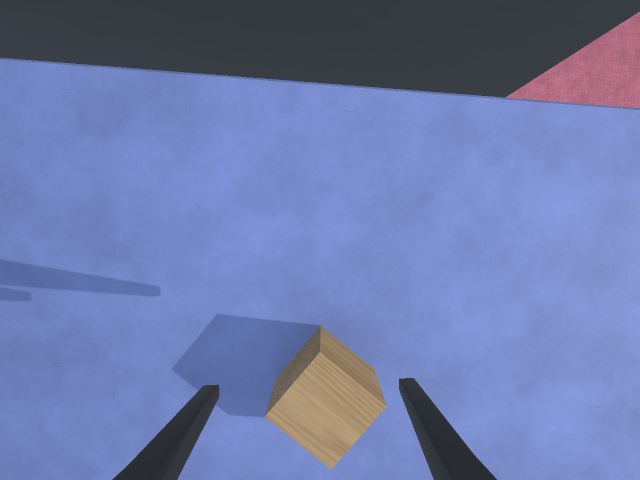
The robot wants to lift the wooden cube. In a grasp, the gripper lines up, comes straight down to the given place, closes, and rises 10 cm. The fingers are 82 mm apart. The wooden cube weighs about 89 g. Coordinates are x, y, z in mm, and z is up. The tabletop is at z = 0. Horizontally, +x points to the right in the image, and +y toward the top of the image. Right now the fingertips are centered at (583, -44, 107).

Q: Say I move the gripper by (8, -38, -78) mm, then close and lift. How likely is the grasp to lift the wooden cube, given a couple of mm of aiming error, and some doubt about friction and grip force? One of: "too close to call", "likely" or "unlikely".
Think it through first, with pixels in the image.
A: Open fingertips: (264, 389) and (386, 385)
Their height above the table: 29 mm
Way in: clear.
The fingers overlap it by 24 mm from their tips.
Width at the pads: 68 mm
Once gripped, the pads press on it about 15° from head-on.
Weight: about 89 g
Center of mass: (325, 390), 4 mm horizontally from the middle of where it's gripped
The pads can hold that.
Answer: likely

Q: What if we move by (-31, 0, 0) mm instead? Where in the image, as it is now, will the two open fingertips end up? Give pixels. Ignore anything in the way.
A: (152, 390) and (330, 383)

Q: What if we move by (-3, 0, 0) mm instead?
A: (212, 389) and (391, 383)

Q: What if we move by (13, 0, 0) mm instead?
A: (248, 390) and (428, 384)
